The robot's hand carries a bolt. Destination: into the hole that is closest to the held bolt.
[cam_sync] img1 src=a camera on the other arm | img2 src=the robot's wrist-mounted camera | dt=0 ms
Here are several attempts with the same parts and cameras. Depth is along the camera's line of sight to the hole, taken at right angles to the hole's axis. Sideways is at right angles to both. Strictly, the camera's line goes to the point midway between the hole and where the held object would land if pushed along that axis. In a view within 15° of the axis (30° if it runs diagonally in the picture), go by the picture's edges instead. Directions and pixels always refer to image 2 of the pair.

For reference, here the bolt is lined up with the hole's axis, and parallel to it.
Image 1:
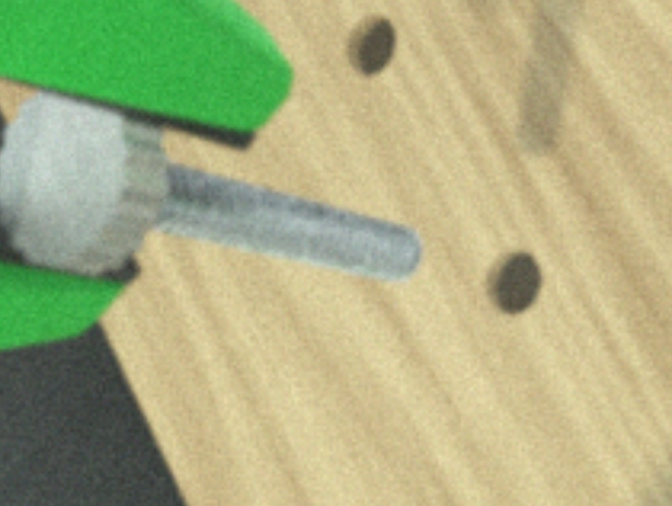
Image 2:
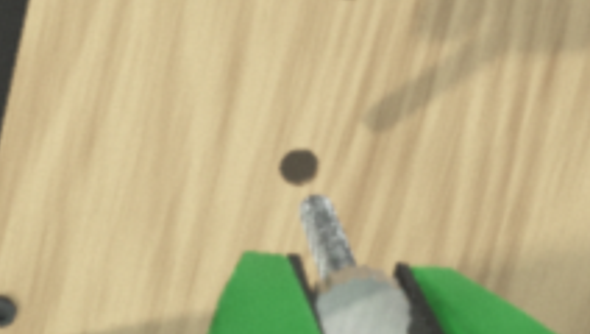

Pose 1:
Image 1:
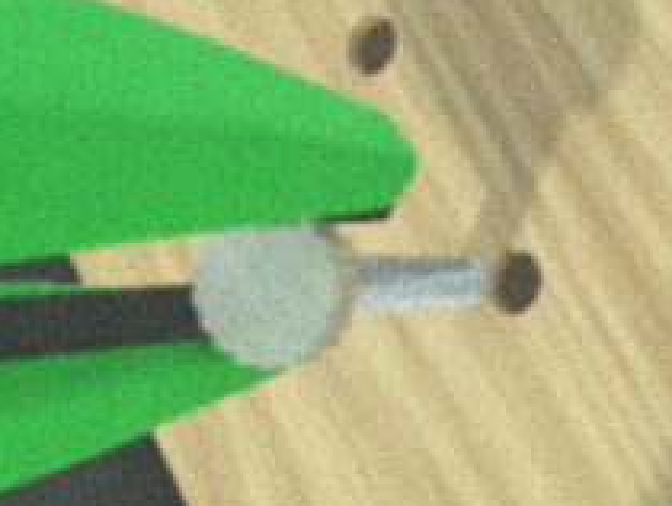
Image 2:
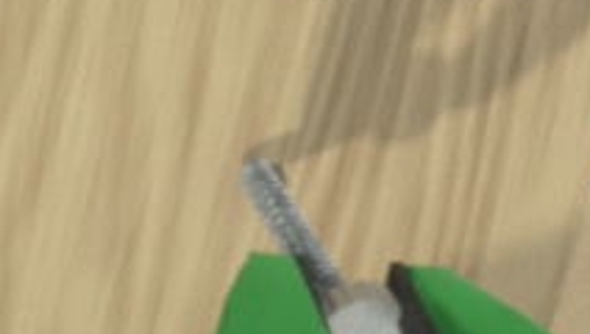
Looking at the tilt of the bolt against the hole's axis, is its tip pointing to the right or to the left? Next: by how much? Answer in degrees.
1° left
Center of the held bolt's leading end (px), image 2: x=253, y=172
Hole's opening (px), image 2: x=267, y=185
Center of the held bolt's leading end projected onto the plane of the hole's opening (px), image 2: x=248, y=167

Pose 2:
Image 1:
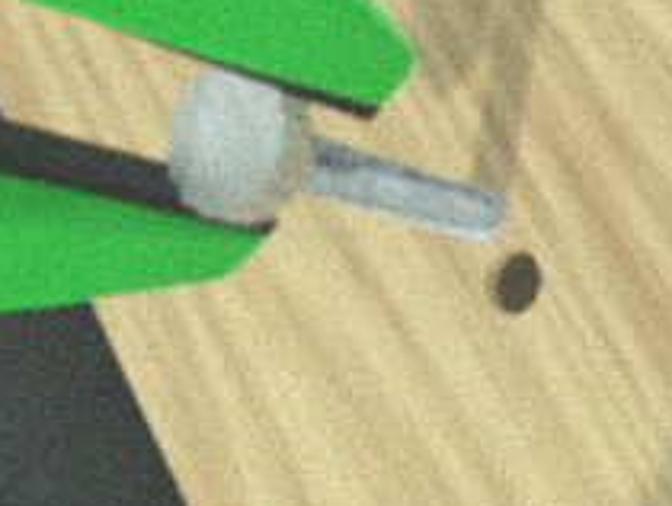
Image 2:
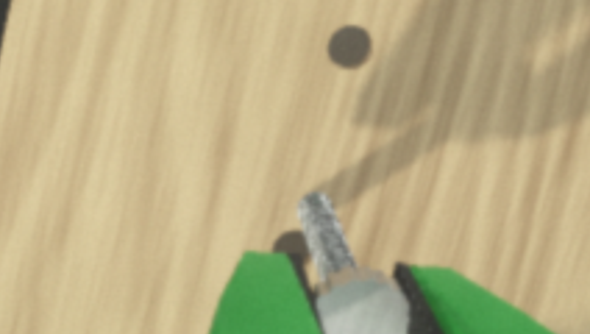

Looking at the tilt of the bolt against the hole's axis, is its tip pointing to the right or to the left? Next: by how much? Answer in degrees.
0°
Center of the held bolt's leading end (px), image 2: x=313, y=206
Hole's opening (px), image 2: x=294, y=249
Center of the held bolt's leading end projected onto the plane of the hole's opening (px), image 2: x=313, y=206

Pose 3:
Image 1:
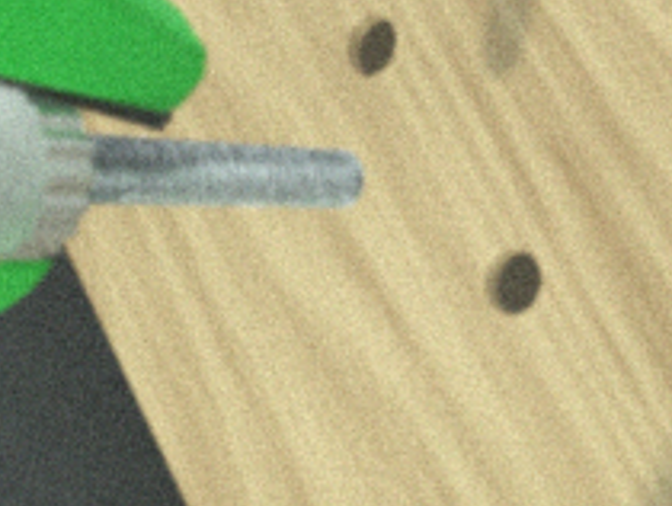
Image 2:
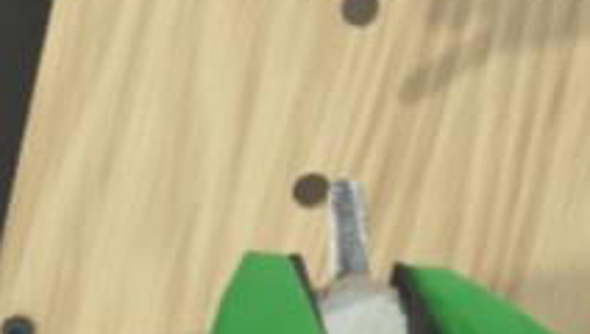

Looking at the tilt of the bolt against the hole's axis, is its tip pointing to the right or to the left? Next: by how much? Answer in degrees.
9° right
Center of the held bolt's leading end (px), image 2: x=345, y=192
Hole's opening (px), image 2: x=311, y=191
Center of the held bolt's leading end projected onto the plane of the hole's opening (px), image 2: x=324, y=147
